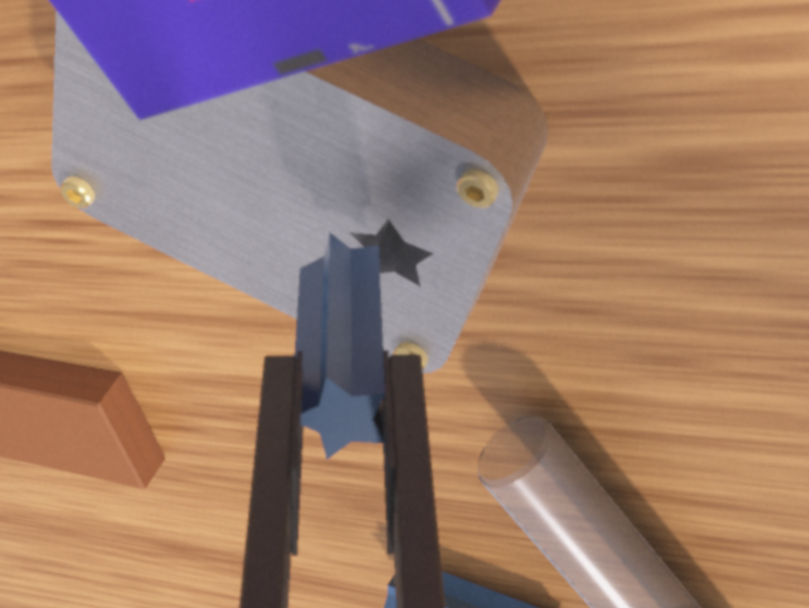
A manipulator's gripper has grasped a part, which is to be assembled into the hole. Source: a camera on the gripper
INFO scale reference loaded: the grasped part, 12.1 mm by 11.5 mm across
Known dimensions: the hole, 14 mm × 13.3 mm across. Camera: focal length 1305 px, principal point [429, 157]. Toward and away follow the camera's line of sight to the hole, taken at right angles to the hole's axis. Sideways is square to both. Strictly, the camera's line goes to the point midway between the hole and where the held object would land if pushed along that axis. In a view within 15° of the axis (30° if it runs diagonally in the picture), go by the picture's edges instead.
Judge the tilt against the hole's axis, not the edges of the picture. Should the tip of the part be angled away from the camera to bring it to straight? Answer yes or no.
no

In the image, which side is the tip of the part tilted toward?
Left

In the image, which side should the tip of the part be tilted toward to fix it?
Right

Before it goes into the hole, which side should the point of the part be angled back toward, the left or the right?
It should be angled back toward the right.

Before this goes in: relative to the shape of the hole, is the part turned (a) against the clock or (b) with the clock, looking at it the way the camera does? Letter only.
a

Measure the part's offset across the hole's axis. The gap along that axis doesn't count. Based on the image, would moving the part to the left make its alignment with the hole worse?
Yes

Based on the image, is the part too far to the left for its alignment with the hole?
Yes
